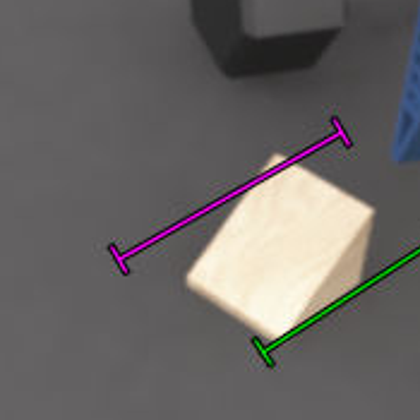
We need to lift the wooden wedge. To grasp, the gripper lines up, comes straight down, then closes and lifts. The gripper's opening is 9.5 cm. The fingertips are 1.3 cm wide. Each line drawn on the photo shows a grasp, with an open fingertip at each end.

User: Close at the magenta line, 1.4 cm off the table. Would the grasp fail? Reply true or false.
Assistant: true
